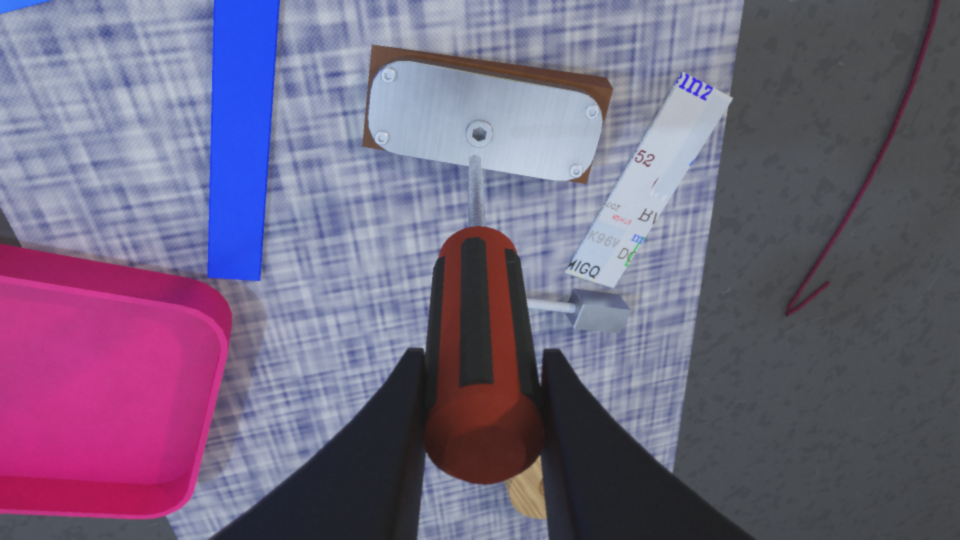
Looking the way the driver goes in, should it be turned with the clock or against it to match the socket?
With it

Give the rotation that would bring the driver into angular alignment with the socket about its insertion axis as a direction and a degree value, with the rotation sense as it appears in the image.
clockwise 10 deg

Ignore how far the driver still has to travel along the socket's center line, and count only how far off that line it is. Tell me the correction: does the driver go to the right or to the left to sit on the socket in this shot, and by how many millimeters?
To the right, 1.9 millimeters

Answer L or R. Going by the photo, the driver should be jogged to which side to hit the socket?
R
